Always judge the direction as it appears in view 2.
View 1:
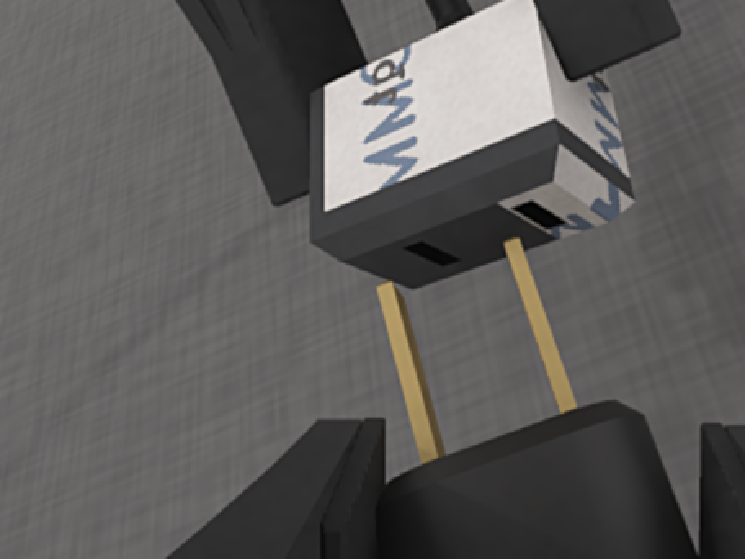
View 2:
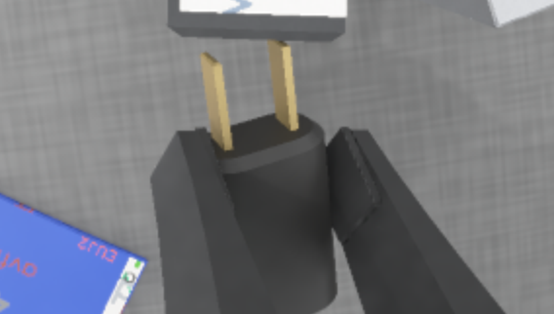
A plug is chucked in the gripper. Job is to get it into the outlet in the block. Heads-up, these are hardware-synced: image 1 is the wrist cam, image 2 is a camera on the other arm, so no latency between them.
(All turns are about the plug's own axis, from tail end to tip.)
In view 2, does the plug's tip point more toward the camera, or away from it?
toward

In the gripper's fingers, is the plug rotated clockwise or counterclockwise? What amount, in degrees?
clockwise, 4°
